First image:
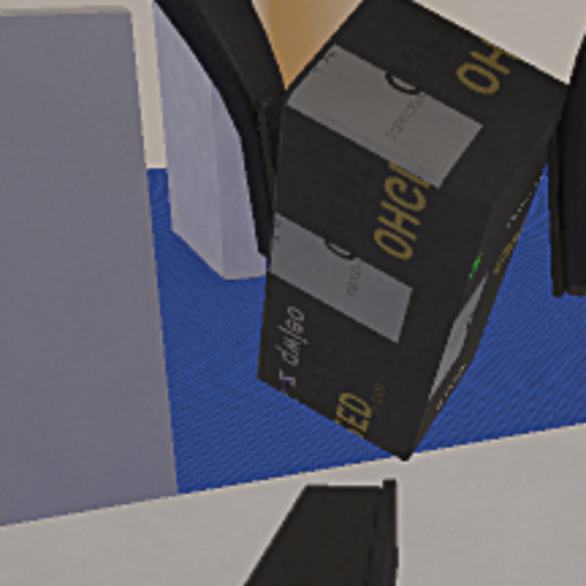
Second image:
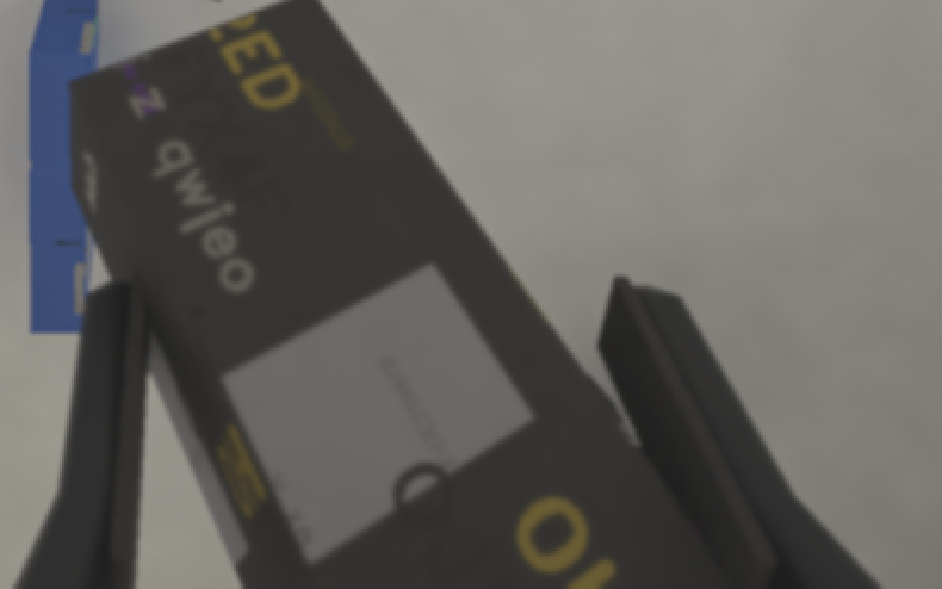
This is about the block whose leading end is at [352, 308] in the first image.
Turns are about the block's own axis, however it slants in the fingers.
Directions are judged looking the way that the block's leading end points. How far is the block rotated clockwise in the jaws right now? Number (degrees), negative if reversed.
-27.4
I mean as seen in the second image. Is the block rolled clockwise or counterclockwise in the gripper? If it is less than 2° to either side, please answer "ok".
counterclockwise
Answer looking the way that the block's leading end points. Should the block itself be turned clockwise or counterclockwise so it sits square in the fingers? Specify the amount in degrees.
clockwise, 27.4°
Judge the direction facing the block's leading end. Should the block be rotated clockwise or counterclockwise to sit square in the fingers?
counterclockwise
